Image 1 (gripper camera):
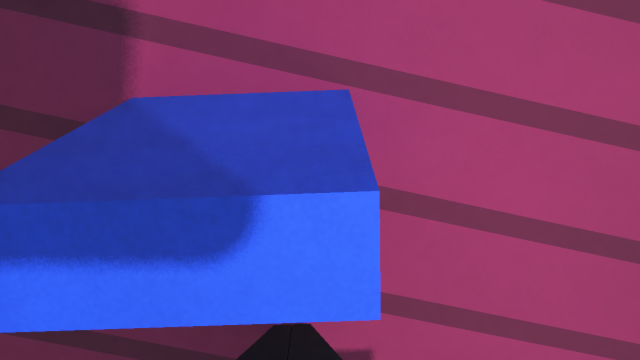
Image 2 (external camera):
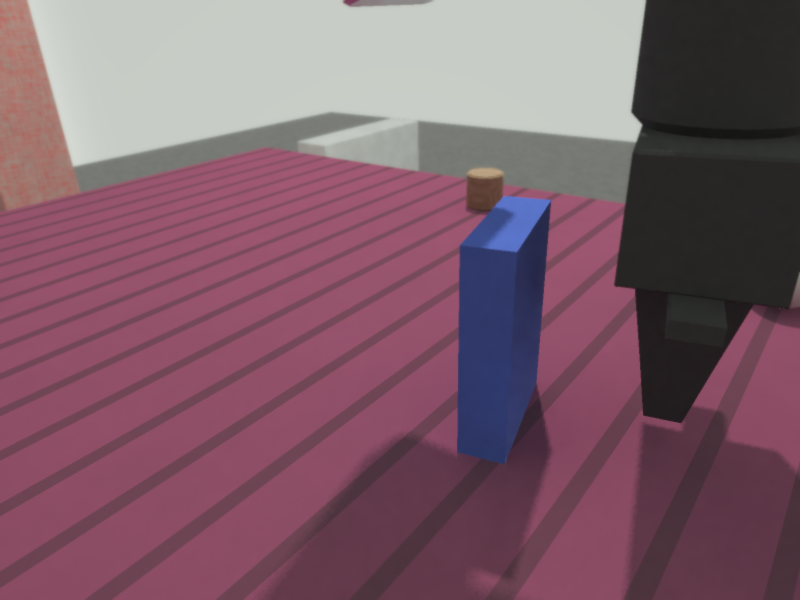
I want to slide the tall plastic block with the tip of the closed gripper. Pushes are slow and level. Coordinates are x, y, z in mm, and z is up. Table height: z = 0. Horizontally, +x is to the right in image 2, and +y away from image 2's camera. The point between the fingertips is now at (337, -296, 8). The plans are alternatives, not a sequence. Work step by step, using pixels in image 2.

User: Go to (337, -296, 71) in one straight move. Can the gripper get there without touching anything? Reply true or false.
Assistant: Path of the gripper's tip: (662, 413) to (695, 243)
Height above the table: 8 mm to 71 mm
Nothing is in the way.
Answer: true

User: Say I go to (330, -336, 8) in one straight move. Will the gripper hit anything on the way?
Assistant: Path of the gripper's tip: (662, 413) to (691, 500)
Height above the table: 8 mm to 8 mm
Nothing is in the way.
Answer: No.

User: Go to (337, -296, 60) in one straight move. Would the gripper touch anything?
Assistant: Path of the gripper's tip: (662, 413) to (688, 277)
Height above the table: 8 mm to 60 mm
Nothing is in the way.
Answer: No.
